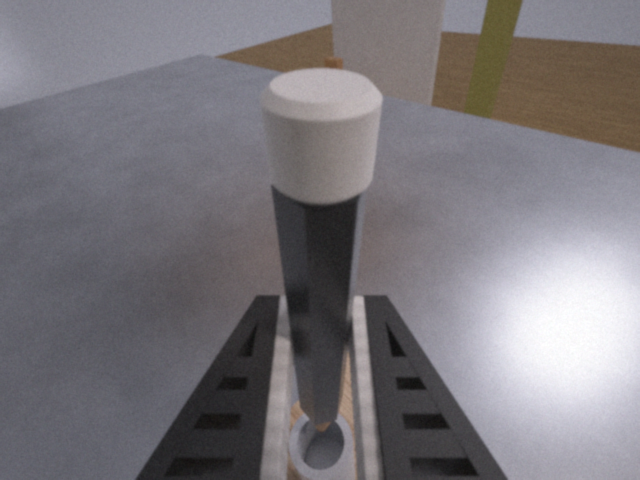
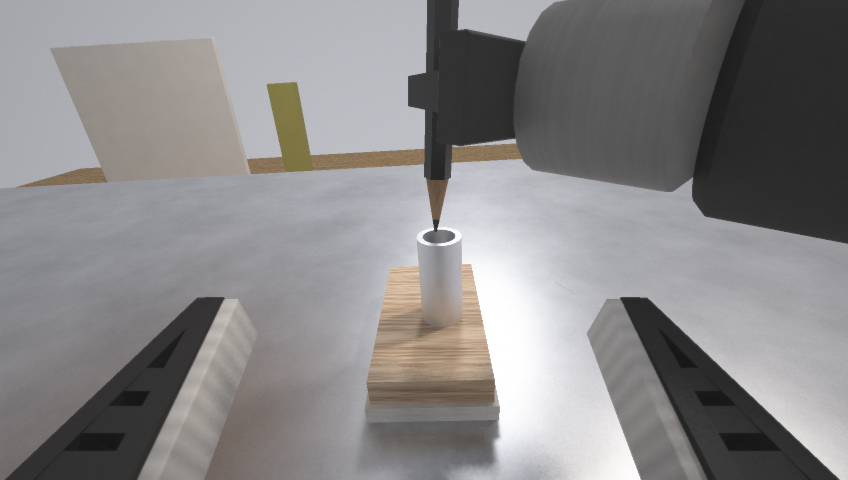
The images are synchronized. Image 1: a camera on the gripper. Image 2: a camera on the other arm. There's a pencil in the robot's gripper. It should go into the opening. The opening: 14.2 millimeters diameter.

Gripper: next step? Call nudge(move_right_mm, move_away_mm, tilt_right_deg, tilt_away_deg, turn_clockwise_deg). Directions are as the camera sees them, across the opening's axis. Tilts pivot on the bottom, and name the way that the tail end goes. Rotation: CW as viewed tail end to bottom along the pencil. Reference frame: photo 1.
nudge(-1.0, -2.0, -5, 2, 0)
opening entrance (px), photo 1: (320, 441)
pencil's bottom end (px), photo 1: (321, 431)
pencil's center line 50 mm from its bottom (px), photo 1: (321, 350)
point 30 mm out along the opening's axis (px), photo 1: (309, 402)
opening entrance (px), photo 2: (439, 236)
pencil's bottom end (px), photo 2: (435, 231)
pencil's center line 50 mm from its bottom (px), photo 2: (439, 108)
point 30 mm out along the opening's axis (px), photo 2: (436, 166)
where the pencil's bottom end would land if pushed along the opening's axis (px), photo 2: (435, 234)
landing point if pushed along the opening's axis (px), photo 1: (321, 433)
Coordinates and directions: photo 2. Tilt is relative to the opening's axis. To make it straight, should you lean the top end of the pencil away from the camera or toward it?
toward
